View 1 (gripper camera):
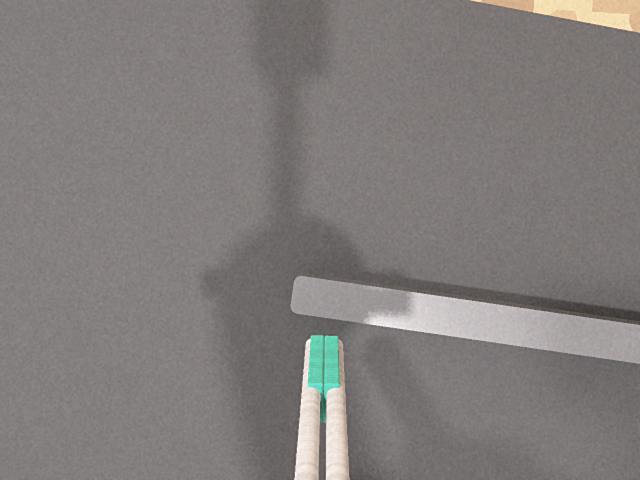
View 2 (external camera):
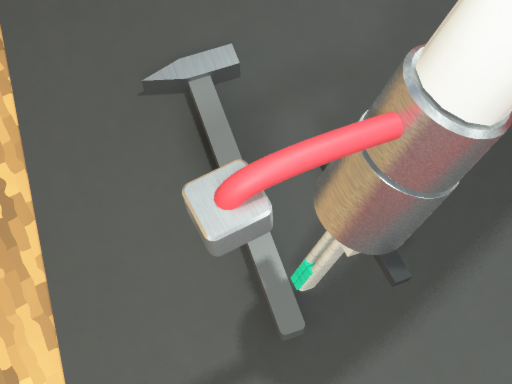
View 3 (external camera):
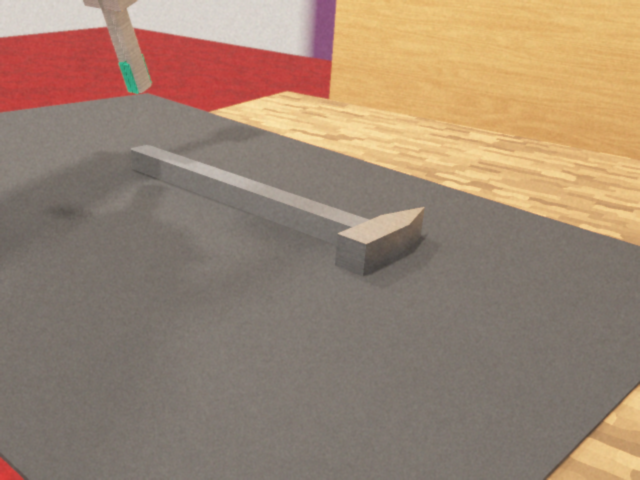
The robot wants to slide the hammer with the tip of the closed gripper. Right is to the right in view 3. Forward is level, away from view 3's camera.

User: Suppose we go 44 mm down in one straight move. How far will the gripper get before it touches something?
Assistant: All the way
